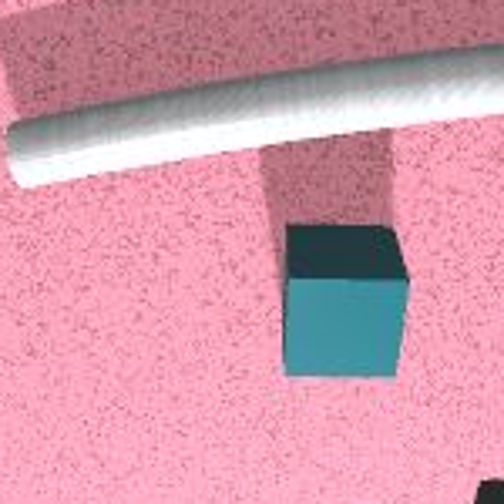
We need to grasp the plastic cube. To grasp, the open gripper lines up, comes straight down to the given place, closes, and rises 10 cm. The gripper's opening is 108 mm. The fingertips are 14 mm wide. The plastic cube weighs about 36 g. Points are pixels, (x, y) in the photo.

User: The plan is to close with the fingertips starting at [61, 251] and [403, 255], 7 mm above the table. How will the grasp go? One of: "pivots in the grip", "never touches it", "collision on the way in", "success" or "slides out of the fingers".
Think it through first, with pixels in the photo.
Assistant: Way in: clear.
The fingers overlap it by 27 mm from their tips.
Width at the pads: 36 mm
Once gripped, the pads press on it about 10° from head-on.
Weight: about 36 g
Center of mass: [340, 299], 12 mm horizontally from the middle of where it's gripped
The pads can hold that.
Answer: success
